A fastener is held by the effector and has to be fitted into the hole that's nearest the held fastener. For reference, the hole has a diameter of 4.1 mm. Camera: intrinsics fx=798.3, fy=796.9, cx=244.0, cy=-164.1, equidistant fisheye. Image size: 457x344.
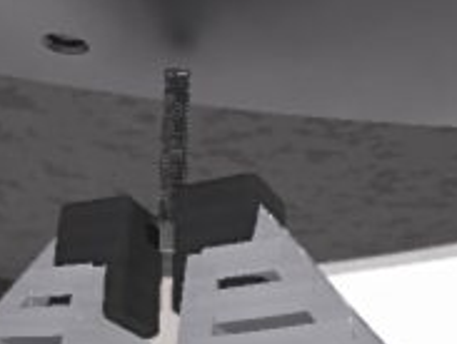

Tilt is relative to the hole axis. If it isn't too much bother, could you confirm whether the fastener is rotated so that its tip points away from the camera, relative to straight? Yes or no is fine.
No
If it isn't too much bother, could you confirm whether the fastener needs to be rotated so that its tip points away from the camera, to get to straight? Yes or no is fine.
Yes
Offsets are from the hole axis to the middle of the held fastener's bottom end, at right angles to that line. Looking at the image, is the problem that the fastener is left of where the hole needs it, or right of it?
It's right of it.
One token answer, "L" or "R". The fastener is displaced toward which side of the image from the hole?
R
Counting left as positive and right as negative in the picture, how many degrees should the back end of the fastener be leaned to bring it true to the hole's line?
6°
